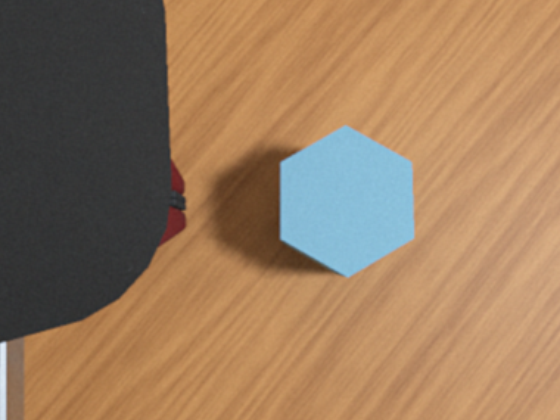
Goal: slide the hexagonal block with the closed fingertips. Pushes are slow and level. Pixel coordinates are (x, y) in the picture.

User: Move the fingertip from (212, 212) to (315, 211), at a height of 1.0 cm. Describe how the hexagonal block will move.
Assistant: It slides along with almost no turn.
